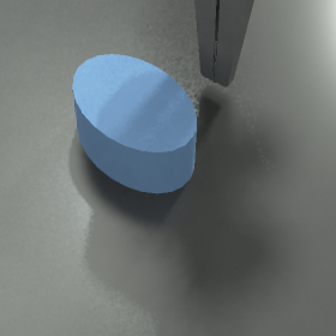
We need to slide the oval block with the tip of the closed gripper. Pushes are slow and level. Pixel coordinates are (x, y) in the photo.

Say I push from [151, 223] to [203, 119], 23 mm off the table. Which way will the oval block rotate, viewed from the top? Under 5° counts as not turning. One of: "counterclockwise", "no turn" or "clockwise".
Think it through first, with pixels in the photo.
In the photo, it goes mostly up.
The center of mass is at [134, 122]. Projected to the push's height, it's at [133, 112].
The push's line passes right of the center of mass.
Pushing up, right of the center of mass, turns it counterclockwise.
Answer: counterclockwise
